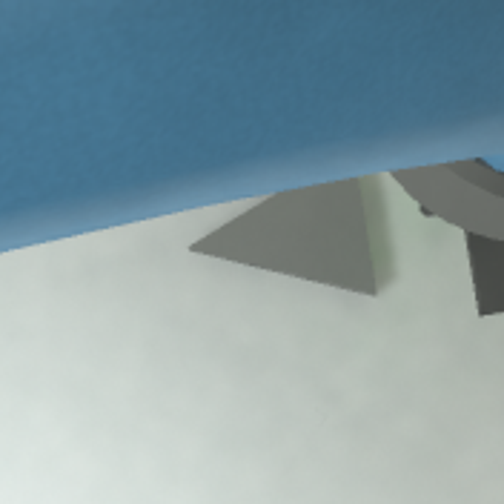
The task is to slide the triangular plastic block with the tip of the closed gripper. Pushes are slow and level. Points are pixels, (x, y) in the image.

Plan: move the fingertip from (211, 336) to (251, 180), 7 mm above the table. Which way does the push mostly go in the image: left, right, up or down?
up

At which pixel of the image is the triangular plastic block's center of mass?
(306, 231)

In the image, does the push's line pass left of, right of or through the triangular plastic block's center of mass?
Left of it

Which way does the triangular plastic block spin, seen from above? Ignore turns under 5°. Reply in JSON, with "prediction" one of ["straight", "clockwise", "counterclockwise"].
{"prediction": "clockwise"}
